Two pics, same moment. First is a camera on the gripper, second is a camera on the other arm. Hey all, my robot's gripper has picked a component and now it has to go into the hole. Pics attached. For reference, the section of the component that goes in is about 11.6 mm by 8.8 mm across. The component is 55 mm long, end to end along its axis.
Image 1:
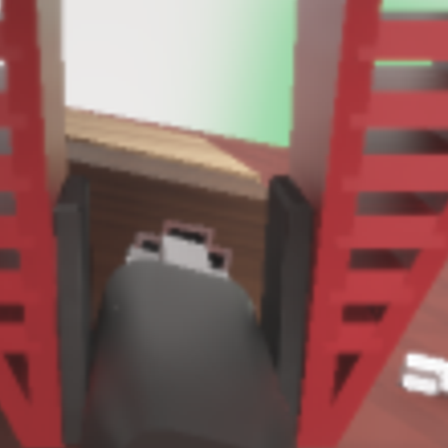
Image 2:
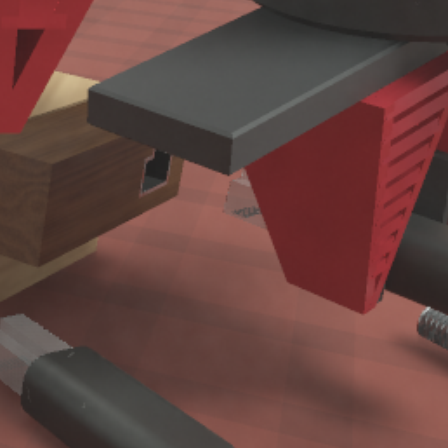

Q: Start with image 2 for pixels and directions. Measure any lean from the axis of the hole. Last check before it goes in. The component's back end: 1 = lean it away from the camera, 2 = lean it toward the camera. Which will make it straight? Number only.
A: 1
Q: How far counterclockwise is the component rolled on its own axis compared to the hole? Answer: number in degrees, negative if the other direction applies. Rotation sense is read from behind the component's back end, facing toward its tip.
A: -1.8
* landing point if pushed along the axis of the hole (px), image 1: (133, 240)
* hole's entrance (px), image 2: (156, 171)
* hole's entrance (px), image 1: (178, 272)
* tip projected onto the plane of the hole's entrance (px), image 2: (143, 164)
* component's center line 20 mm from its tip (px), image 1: (176, 339)
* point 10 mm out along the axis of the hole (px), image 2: (200, 183)
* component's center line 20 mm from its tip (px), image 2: (335, 227)
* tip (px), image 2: (243, 192)
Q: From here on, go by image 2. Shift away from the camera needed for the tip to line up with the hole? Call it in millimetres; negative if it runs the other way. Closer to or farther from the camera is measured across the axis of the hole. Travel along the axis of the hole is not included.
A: +7.8
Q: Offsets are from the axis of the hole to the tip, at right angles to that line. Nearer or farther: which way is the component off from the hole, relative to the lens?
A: Nearer
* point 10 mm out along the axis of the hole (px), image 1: (197, 294)
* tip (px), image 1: (171, 287)
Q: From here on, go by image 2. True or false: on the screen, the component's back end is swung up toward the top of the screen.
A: False
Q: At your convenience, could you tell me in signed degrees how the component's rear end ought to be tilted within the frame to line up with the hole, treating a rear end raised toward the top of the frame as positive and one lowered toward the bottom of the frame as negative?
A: +4.8°
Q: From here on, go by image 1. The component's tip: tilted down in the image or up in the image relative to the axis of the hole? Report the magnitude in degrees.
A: 1.8° down
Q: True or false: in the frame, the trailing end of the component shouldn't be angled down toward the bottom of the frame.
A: False
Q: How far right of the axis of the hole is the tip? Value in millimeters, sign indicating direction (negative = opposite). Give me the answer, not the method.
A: -6.3
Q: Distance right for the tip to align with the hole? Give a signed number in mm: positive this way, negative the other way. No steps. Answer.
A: +6.3
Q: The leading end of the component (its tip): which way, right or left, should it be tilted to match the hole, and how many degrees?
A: Left, 12.3°
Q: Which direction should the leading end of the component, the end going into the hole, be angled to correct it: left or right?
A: left
